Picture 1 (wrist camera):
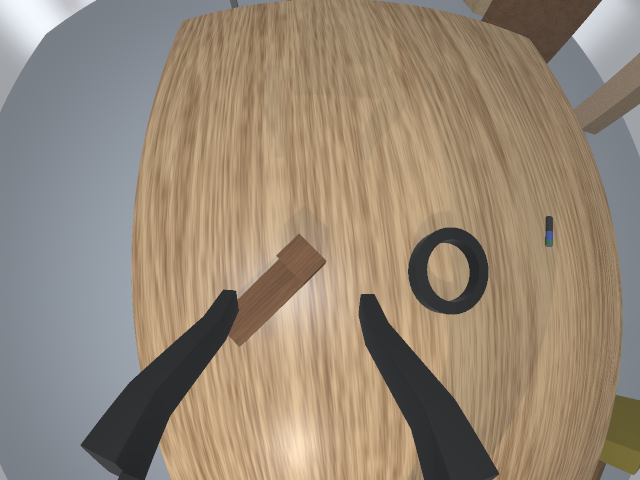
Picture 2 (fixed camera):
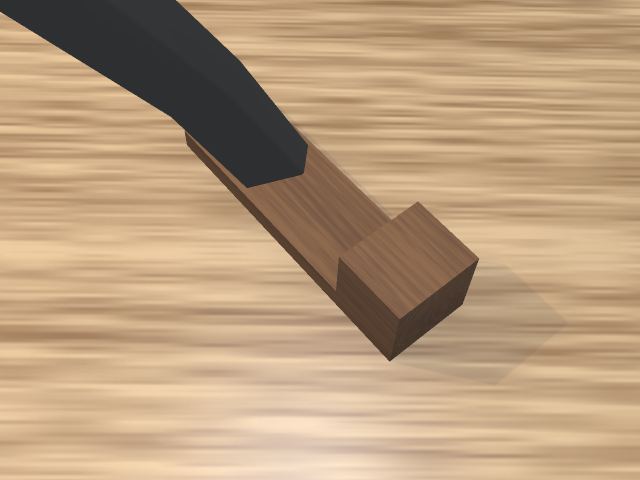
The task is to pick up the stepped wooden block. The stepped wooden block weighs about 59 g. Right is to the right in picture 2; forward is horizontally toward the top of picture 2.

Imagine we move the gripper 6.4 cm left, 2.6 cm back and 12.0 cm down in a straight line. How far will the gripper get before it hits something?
All the way
